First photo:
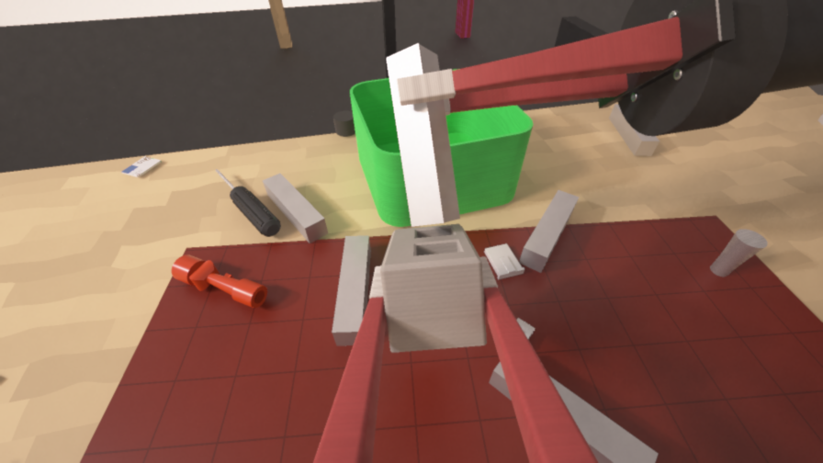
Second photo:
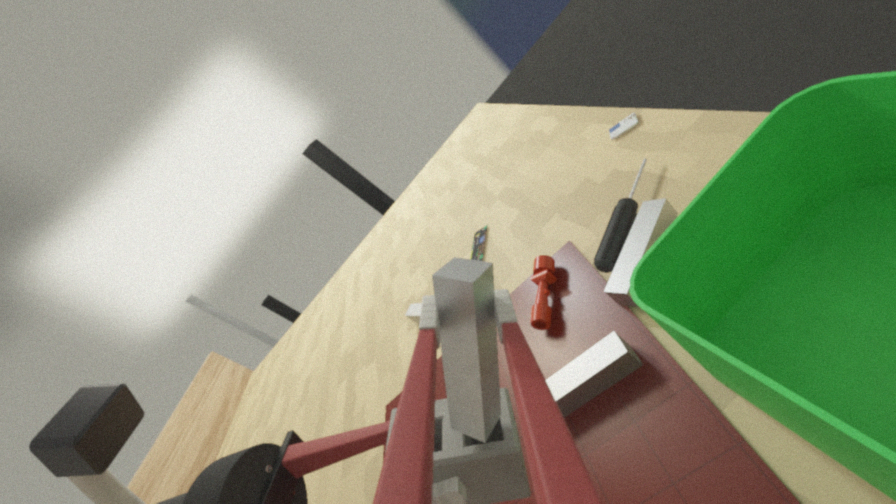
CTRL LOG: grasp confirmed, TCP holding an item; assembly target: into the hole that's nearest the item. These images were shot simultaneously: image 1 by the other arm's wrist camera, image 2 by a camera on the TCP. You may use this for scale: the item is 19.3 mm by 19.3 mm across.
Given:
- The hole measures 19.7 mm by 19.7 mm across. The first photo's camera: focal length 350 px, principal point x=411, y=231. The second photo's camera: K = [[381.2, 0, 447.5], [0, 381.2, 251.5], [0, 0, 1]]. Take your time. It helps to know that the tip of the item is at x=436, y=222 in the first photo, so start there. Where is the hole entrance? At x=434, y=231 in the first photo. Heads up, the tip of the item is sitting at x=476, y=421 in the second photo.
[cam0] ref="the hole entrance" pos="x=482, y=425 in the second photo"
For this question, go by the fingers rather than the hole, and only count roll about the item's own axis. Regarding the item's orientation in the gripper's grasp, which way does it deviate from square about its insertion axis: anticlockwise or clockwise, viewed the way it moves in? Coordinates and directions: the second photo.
Clockwise
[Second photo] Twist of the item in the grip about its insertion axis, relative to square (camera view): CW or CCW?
CW
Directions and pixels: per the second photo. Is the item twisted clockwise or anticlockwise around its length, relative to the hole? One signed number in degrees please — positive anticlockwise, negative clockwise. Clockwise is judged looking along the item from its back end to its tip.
-31
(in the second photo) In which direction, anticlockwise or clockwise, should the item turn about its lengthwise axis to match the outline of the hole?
Anticlockwise
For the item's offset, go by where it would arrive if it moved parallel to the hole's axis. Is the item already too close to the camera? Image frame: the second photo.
Yes
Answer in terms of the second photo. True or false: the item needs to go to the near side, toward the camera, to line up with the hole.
False
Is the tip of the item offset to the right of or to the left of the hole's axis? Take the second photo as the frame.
Left
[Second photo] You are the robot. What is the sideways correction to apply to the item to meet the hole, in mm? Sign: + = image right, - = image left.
+2.3 mm
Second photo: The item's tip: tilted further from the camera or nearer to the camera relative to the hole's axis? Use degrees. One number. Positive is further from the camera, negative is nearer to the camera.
-1
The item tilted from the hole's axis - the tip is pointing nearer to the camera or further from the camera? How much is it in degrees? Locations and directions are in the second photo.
Nearer, 1 deg
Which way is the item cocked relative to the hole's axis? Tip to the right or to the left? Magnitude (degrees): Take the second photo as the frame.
Left, 9 deg
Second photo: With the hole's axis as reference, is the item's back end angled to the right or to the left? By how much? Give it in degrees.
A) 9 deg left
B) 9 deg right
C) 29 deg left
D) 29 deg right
B
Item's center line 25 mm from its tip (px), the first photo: x=429, y=176
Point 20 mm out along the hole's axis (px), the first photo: x=431, y=195
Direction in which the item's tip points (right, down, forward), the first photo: [0.15, 0.99, 0.07]
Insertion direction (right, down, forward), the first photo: [0.10, 0.97, 0.22]
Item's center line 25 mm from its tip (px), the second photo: x=473, y=383
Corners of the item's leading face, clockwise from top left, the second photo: x=468, y=402, x=501, y=414, x=485, y=442, x=450, y=428
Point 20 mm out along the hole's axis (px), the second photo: x=474, y=398
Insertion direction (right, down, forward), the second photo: [0.24, 0.87, 0.43]
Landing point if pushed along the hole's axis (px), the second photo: x=478, y=428
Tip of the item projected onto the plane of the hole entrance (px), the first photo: x=437, y=232
